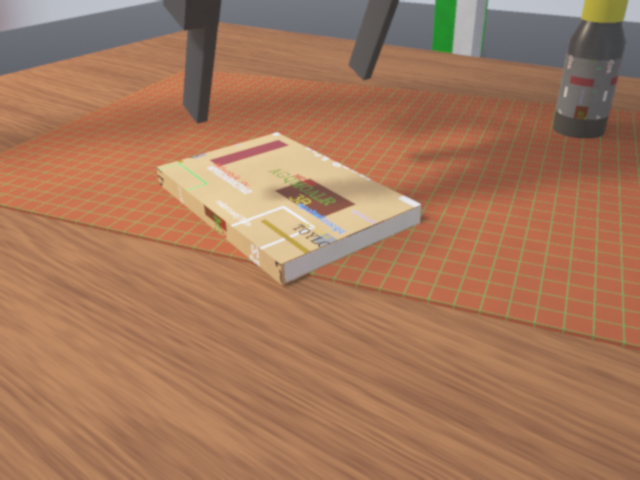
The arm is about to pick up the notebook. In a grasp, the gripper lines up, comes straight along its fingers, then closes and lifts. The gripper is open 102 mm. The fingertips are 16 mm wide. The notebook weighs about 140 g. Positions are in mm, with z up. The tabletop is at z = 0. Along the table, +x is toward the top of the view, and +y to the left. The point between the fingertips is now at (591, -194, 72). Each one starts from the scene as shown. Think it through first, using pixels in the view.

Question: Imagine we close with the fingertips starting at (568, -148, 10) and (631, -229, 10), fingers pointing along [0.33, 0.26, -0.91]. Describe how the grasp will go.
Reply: Open fingertips: (206, 214) and (344, 165)
Their height above the table: 10 mm
Way in: clear.
The fingers overlap it by 6 mm from their tips.
Width at the pads: 94 mm
Once gripped, the pads press on it head-on.
Weight: about 140 g
Center of mass: (279, 193)
The pads can hold that.
Answer: It's held firmly, and lifts cleanly.

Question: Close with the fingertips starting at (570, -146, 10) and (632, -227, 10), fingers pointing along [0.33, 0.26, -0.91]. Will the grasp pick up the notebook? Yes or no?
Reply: Open fingertips: (204, 213) and (341, 165)
Their height above the table: 10 mm
Way in: clear.
The fingers overlap it by 7 mm from their tips.
Width at the pads: 94 mm
Once gripped, the pads press on it head-on.
Weight: about 140 g
Center of mass: (279, 193)
The pads can hold that.
Answer: Yes

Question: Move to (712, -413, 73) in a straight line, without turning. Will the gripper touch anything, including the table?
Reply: Path of the gripper's tip: (284, 92) to (596, 31)
Height above the table: 72 mm to 73 mm
After 177 mm, a finger hits the bottle at (578, 36).
Answer: Yes.

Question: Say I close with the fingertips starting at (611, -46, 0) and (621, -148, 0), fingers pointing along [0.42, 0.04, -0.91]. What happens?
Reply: Open fingertips: (63, 200) and (222, 189)
Their height above the table: 0 mm
Way in: a finger hits the notebook at (226, 180).
Answer: A finger hits the notebook on the way in.

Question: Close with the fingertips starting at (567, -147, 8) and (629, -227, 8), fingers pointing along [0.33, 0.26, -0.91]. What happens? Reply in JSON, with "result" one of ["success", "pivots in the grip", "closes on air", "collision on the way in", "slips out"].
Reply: Open fingertips: (204, 219) and (342, 170)
Their height above the table: 8 mm
Way in: clear.
The fingers overlap it by 9 mm from their tips.
Width at the pads: 94 mm
Once gripped, the pads press on it head-on.
Weight: about 140 g
Center of mass: (279, 193)
The pads can hold that.
Answer: {"result": "success"}

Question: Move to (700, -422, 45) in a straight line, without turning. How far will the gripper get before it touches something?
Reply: Path of the gripper's tip: (284, 92) to (606, 75)
Height above the table: 72 mm to 45 mm
After 176 mm, a finger hits the bottle at (578, 64).
Answer: About 176 mm
